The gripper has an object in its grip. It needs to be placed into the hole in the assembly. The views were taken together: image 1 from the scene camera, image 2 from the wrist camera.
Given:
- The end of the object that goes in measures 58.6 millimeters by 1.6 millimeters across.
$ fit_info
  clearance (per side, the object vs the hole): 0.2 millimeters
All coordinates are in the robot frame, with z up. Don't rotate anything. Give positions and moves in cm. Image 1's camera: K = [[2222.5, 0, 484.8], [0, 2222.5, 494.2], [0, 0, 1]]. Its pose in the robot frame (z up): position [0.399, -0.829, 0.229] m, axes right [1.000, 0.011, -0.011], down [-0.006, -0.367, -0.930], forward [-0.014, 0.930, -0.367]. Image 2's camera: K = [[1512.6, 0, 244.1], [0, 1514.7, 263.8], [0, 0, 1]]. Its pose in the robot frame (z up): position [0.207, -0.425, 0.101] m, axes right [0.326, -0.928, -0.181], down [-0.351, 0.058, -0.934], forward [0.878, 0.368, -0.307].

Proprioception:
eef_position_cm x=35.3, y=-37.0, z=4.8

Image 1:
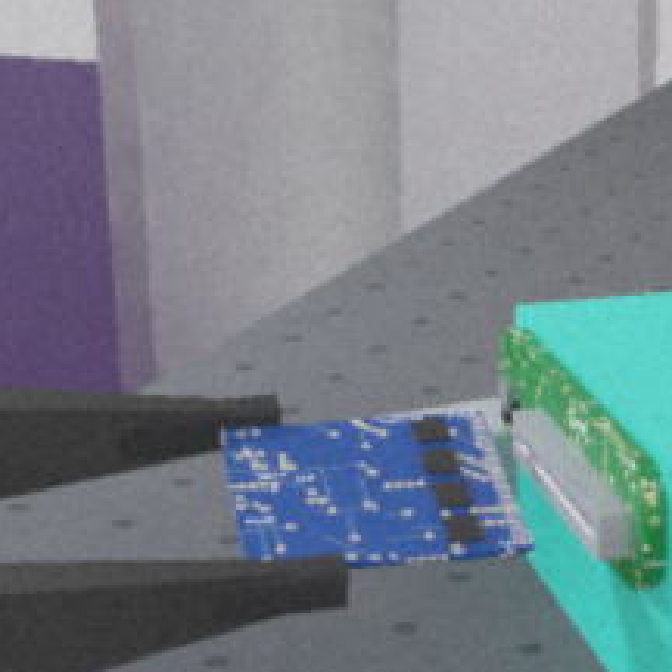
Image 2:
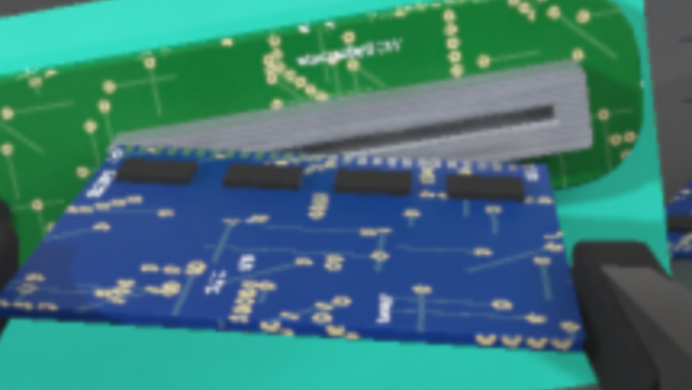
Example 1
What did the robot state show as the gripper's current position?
x=35.3, y=-37.0, z=4.8

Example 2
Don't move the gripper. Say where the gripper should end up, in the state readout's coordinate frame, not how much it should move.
x=35.3, y=-37.0, z=4.8
